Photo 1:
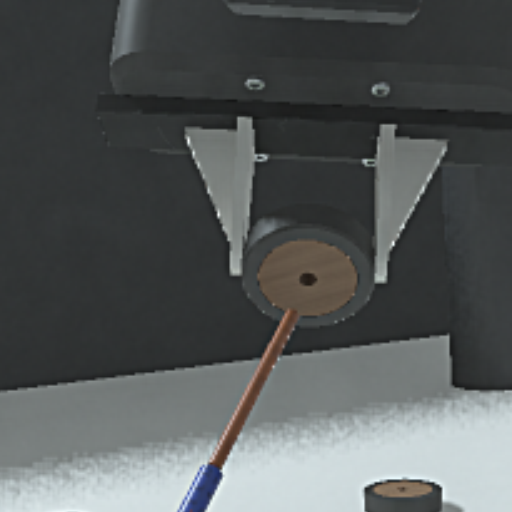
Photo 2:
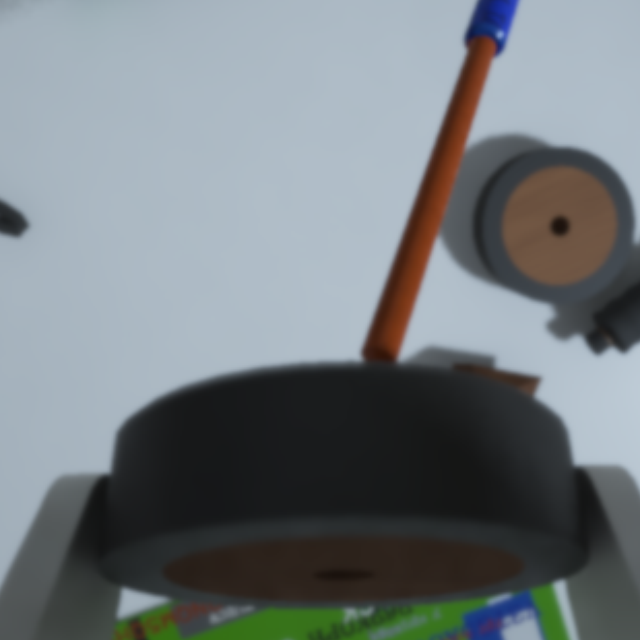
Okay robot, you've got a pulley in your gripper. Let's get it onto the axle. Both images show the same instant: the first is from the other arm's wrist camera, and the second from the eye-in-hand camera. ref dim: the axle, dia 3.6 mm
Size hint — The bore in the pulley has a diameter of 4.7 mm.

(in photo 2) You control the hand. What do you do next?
Tilt the pulley's rear end 19° left and 6° to the near side, pivoting on its leading end. Shift the pulley 0.25 cm to the far side. Then push it straight on.
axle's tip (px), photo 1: [293, 311]
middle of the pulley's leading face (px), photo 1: [307, 279]
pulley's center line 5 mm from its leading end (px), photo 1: [308, 267]
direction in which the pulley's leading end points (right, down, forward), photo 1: [-0.05, 0.64, -0.76]
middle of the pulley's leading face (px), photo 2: [342, 447]
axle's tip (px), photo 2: [376, 364]
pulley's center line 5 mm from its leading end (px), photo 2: [343, 509]
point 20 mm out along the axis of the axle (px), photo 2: [304, 578]
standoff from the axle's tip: 0.99 cm
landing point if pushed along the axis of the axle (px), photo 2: [375, 349]
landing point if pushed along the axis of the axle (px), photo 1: [294, 305]
